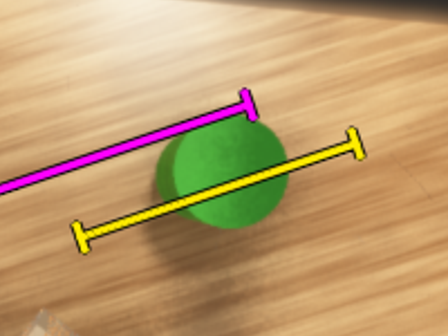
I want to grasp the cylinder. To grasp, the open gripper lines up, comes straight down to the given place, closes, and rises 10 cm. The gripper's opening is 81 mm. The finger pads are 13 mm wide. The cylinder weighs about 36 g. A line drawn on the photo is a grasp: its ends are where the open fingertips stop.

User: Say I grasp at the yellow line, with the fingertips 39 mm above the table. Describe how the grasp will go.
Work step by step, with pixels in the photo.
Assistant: Open fingertips: (80, 237) and (356, 143)
Way in: clear.
The fingers overlap it by 19 mm from their tips.
Width at the pads: 29 mm
Once gripped, the pads press on it head-on.
Weight: about 36 g
Center of mass: (214, 173), 5 mm horizontally from the middle of where it's gripped
The pads can hold that.
Answer: It's held firmly, and lifts cleanly.
